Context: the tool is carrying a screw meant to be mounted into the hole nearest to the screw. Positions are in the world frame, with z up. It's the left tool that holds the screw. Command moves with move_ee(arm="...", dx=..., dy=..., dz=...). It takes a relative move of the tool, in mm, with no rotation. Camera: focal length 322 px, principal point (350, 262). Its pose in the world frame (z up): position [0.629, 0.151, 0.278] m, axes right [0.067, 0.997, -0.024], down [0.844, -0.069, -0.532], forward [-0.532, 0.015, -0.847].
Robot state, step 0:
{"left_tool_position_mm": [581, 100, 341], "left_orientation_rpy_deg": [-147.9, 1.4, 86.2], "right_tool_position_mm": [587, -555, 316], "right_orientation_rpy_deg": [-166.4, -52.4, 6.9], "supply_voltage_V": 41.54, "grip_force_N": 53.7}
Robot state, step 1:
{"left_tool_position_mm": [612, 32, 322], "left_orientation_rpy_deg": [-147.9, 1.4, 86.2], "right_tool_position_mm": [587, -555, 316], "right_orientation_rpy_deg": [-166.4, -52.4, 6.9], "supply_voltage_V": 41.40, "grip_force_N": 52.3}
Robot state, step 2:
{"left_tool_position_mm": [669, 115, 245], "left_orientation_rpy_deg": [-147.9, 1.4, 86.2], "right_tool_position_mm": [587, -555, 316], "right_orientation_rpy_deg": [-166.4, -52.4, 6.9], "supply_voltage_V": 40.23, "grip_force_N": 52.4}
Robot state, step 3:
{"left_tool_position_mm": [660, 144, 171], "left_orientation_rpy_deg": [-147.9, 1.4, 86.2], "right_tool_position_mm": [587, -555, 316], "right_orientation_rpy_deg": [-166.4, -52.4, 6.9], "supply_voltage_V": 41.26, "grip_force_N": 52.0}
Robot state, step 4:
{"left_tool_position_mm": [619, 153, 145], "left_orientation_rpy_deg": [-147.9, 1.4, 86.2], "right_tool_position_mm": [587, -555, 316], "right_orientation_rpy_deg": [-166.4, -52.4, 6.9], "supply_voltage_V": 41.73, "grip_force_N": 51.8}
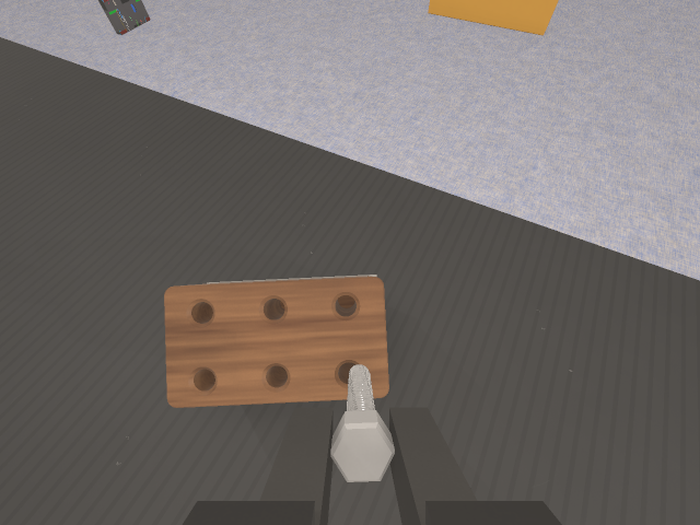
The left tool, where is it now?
[619, 153, 145]
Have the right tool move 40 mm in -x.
move_ee(arm="right", dx=-40, dy=0, dz=0)
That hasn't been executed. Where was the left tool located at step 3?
[660, 144, 171]
